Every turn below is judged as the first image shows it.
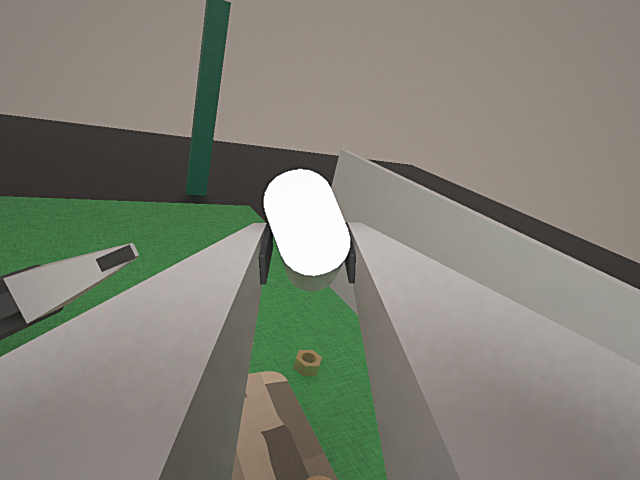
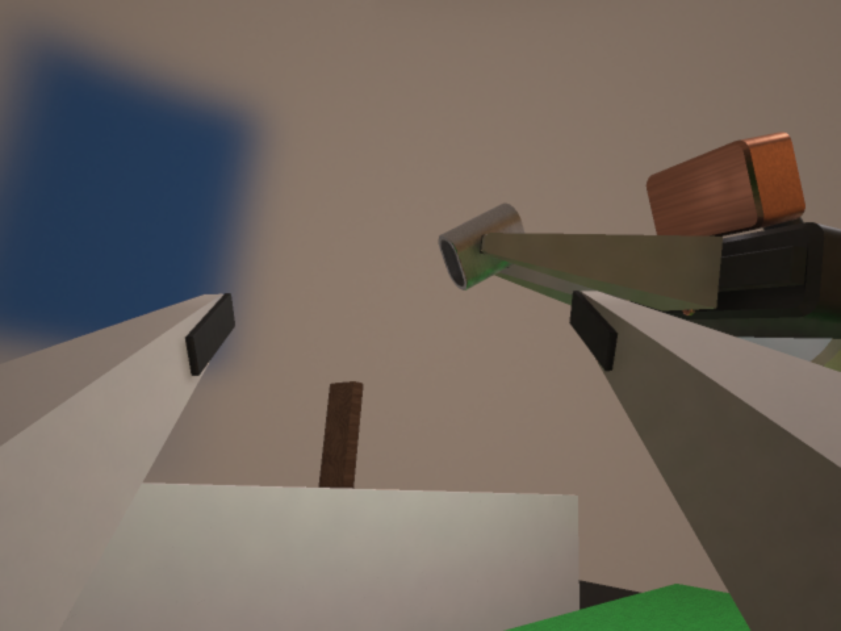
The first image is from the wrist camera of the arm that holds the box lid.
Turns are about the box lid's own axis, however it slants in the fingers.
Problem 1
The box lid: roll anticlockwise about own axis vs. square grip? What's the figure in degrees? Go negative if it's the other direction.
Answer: 20
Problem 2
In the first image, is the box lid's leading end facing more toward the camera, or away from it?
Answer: Away
